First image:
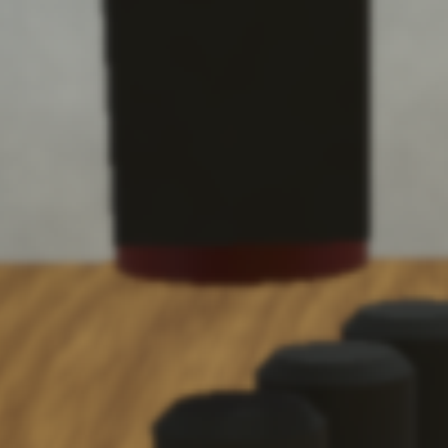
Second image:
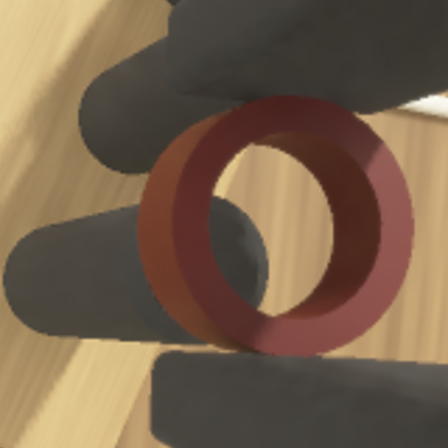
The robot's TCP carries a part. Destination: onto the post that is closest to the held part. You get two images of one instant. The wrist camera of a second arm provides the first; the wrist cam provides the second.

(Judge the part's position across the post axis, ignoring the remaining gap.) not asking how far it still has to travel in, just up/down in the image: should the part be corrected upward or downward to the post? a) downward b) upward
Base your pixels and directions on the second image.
a
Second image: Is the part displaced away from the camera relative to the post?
Yes
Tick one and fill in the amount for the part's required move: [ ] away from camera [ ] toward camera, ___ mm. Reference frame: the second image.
Toward camera, 1.3 mm
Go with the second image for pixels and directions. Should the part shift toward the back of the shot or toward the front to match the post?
Toward the front
